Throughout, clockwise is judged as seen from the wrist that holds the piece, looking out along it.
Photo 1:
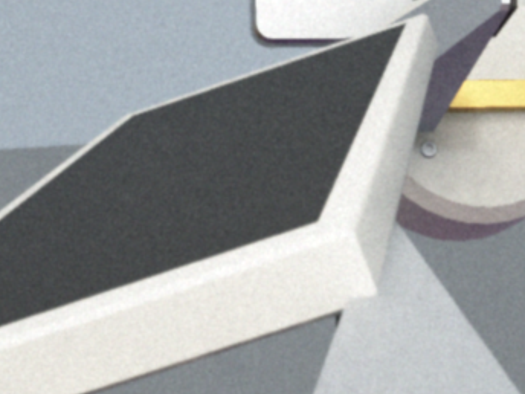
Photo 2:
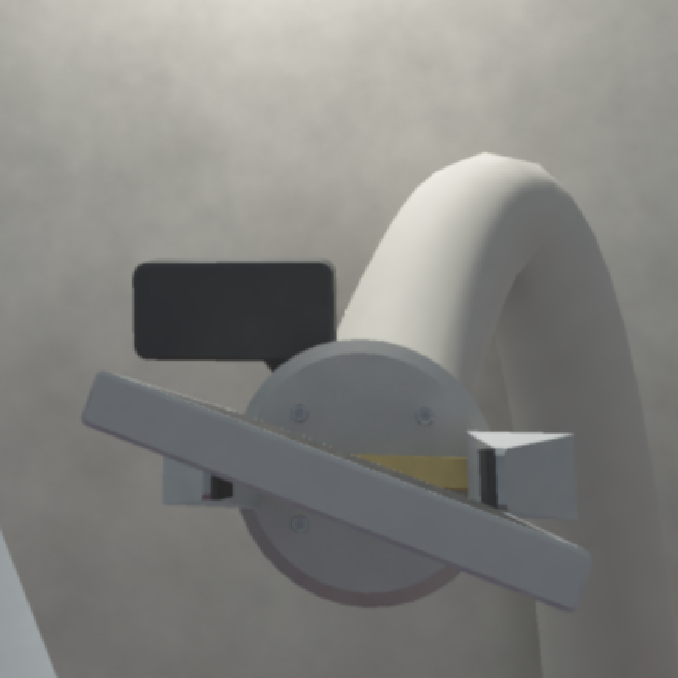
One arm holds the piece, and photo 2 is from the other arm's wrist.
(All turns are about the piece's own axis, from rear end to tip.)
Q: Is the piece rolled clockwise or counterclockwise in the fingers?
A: Counterclockwise
